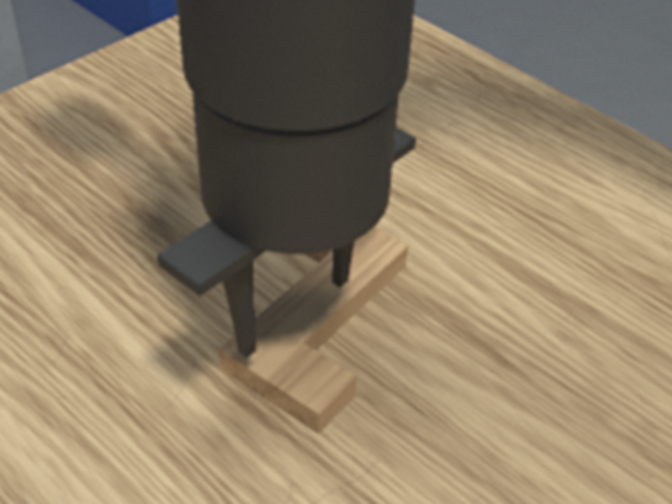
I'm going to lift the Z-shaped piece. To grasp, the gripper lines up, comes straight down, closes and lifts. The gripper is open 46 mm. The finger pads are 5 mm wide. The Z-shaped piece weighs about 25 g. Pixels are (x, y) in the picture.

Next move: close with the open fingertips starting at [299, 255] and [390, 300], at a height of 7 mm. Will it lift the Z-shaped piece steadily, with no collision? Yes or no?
Yes
